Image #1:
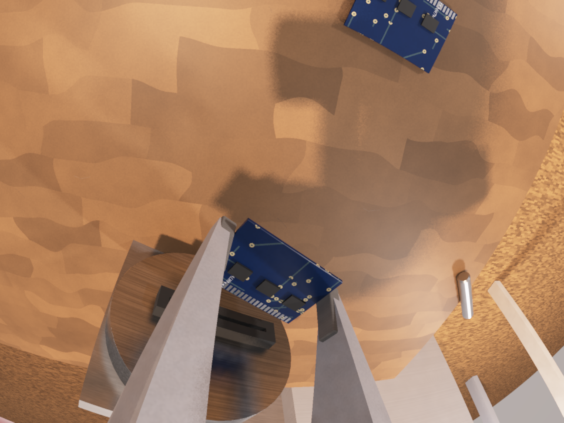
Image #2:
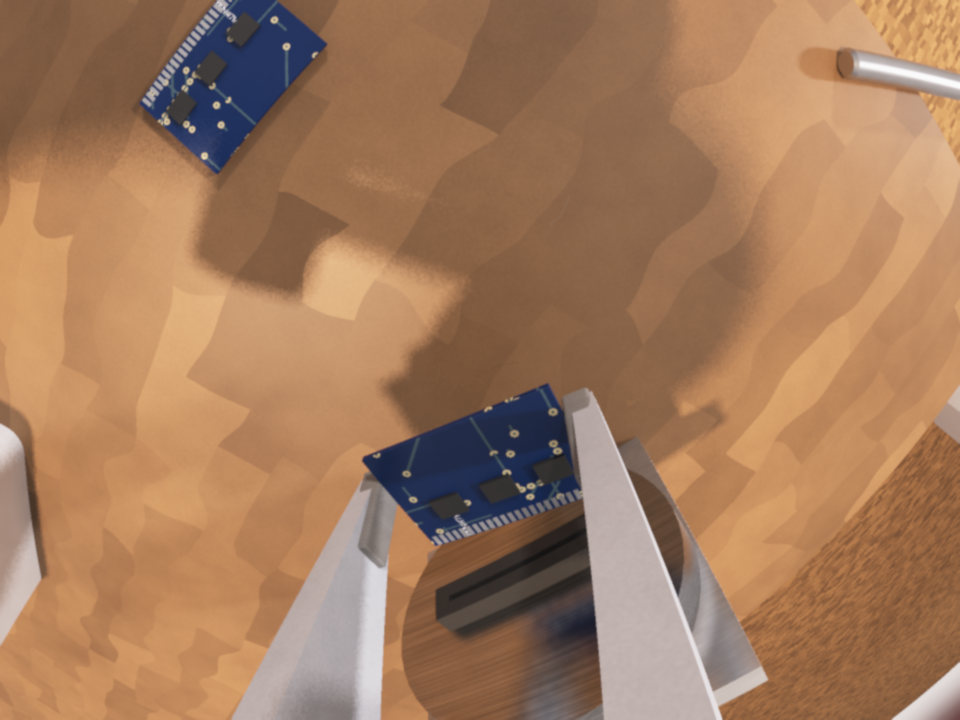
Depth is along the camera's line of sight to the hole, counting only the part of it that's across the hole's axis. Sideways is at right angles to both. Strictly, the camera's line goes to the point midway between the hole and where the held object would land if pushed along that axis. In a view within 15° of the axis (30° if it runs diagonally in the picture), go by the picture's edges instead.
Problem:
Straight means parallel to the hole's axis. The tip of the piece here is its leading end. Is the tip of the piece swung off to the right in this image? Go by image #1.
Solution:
No.
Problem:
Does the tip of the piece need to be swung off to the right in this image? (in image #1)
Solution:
Yes.
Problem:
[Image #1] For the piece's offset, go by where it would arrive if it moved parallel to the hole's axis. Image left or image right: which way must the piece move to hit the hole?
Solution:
Image left
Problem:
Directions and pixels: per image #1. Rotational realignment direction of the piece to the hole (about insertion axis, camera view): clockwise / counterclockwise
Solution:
counterclockwise
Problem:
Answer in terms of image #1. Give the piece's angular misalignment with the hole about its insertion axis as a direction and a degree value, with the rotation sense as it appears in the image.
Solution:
clockwise 7 deg
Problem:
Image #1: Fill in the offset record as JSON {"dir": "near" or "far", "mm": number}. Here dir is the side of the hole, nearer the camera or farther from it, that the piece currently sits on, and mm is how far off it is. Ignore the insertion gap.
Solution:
{"dir": "far", "mm": 5.5}
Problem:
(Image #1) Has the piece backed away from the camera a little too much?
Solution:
Yes
